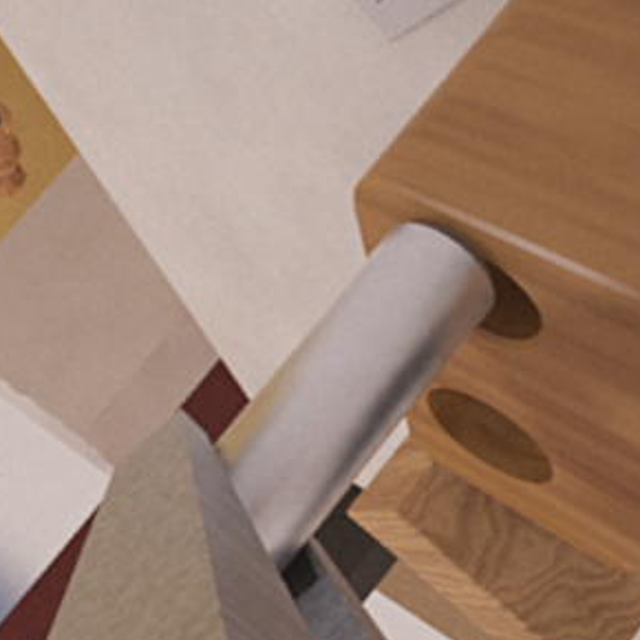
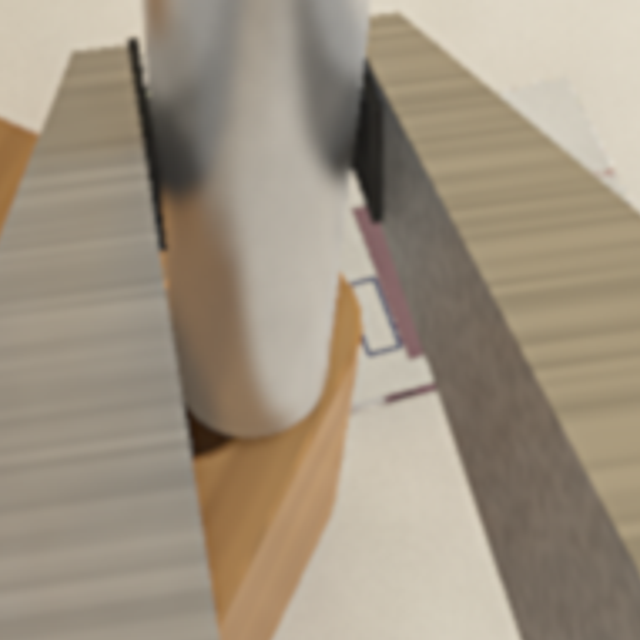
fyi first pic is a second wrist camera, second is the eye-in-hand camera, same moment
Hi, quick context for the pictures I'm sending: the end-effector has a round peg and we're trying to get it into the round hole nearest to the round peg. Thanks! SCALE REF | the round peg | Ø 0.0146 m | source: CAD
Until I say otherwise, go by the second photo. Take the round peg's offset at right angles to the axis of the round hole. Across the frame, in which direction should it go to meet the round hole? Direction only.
left
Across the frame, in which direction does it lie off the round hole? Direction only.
right
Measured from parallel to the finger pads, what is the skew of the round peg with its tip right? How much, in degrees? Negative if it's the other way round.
0
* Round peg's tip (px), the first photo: (450, 257)
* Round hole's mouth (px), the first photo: (477, 298)
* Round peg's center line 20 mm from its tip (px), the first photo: (344, 388)
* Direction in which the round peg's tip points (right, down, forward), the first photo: [0.63, -0.77, 0.11]
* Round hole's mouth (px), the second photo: (176, 374)
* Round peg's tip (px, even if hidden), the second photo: (249, 372)
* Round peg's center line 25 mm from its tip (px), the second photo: (251, 243)
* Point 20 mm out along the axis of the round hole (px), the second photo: (168, 274)
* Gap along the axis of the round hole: 0 mm
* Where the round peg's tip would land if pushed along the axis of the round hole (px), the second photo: (249, 372)
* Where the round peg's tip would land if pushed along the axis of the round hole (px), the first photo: (451, 256)
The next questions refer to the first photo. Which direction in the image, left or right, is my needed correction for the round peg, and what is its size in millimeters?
Right, 6 mm
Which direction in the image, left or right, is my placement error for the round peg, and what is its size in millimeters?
Left, 6 mm
